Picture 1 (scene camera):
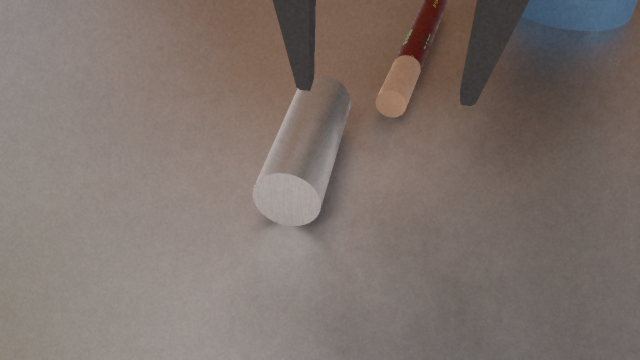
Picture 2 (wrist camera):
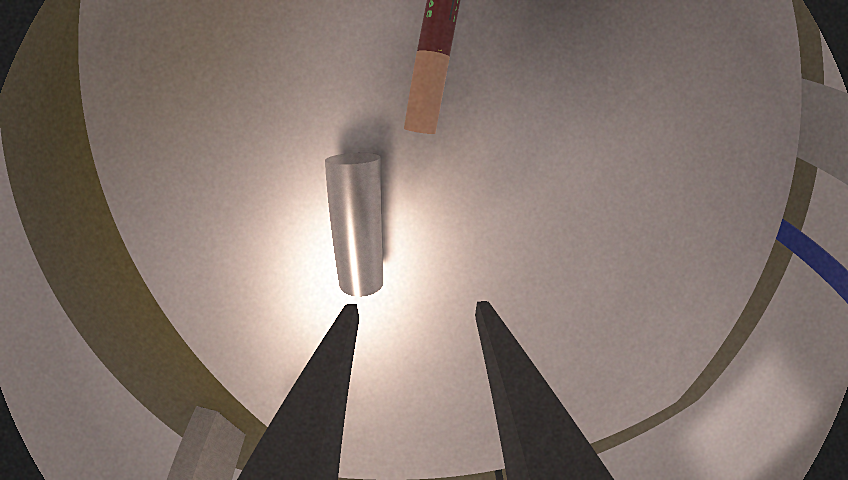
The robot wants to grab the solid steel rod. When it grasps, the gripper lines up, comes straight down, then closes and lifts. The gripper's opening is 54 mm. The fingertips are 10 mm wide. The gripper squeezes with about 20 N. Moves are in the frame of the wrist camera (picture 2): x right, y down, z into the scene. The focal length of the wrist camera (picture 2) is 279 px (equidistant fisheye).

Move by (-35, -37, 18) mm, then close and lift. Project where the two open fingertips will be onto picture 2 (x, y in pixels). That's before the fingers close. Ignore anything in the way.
(303, 231) and (403, 229)

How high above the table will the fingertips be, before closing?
23 mm

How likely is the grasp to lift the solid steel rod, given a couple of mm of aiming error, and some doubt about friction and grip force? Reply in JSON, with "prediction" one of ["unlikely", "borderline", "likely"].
{"prediction": "unlikely"}

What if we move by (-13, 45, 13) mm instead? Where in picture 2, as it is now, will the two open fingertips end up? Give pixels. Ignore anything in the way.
(345, 380) and (443, 380)

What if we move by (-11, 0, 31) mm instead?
(351, 296) and (446, 295)

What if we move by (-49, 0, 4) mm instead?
(270, 302) and (370, 305)

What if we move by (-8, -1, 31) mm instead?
(356, 294) and (451, 293)
